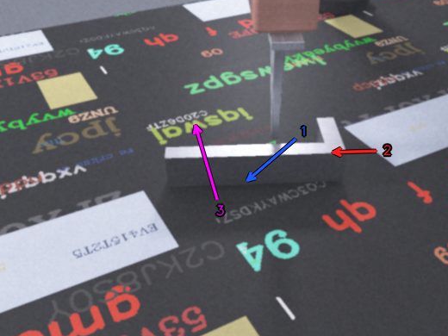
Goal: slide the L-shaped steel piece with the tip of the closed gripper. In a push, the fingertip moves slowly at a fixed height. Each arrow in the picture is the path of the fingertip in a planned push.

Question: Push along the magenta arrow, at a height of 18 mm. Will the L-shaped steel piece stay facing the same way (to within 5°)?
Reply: No.
